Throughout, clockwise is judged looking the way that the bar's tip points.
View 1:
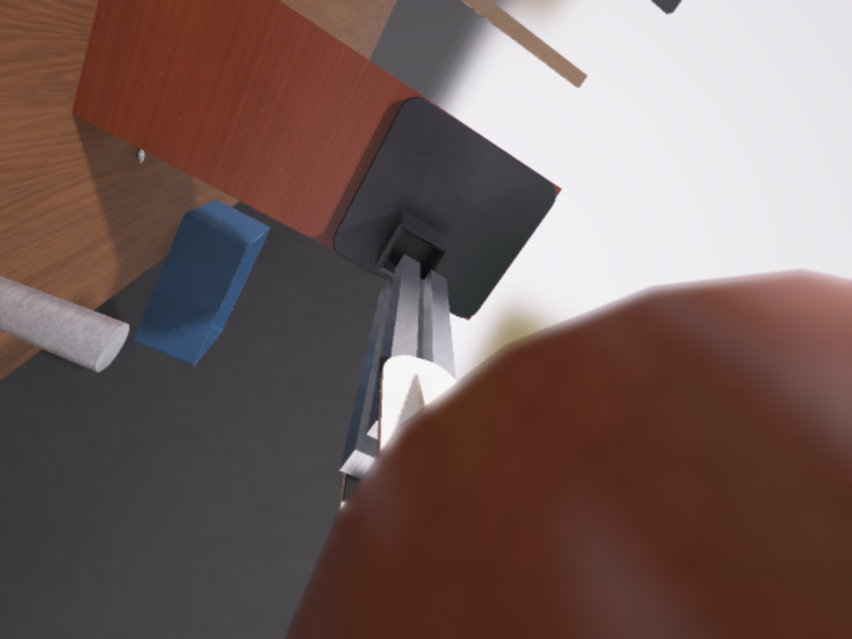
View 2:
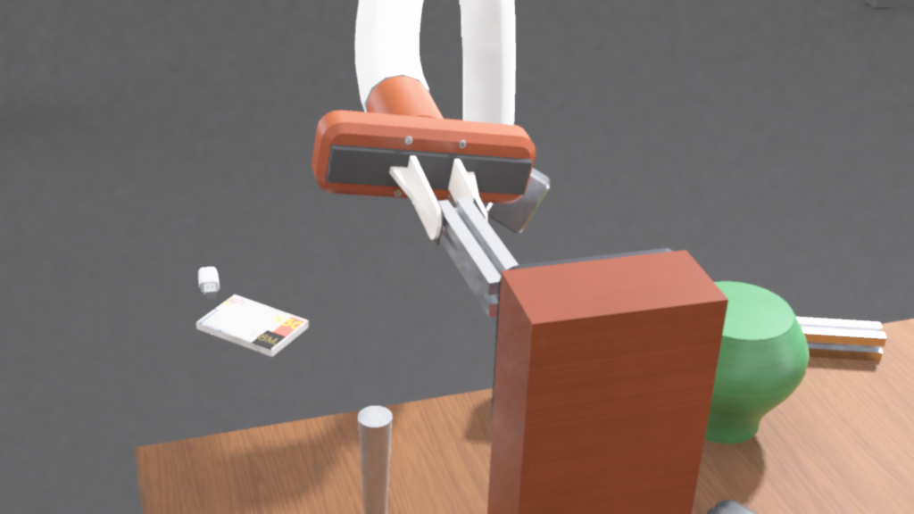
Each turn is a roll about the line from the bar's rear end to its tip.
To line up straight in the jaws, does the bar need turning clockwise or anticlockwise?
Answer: Anticlockwise
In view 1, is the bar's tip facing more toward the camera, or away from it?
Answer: Away
